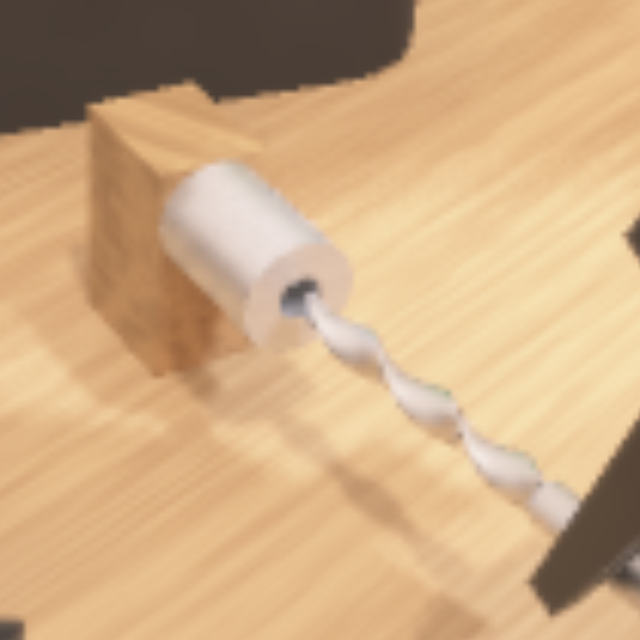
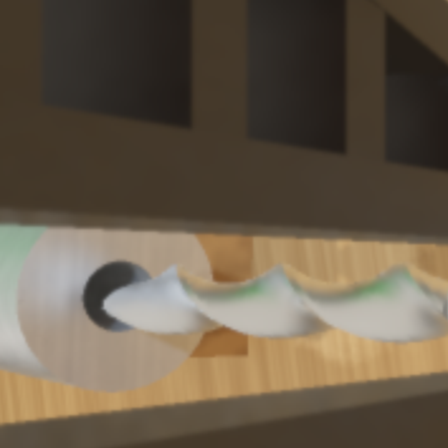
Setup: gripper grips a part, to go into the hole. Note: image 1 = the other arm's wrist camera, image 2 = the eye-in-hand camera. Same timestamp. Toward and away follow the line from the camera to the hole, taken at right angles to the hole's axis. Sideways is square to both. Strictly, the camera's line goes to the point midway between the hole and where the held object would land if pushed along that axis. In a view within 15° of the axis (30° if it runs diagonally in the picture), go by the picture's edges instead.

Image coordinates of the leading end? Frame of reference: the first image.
(312, 309)
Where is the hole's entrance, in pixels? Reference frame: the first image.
(299, 298)
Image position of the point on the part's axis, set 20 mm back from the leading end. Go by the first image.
(403, 384)
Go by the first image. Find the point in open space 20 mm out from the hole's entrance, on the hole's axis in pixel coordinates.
(380, 375)
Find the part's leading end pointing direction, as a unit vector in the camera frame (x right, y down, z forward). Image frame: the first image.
[-0.63, -0.48, 0.61]
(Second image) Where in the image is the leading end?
(137, 298)
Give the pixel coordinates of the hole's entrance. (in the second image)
(120, 296)
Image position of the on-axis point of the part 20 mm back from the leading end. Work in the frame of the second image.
(265, 300)
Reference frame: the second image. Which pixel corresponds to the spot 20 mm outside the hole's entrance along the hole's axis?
(244, 315)
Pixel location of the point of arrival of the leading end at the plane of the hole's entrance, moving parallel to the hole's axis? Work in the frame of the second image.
(119, 295)
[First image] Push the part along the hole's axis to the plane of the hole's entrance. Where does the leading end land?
(300, 297)
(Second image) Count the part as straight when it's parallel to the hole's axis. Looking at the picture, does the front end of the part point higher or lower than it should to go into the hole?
lower
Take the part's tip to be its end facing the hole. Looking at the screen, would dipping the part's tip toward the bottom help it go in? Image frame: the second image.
No
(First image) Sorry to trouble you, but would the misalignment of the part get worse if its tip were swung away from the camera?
No
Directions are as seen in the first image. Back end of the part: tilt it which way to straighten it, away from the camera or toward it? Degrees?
Toward the camera, 2.7°
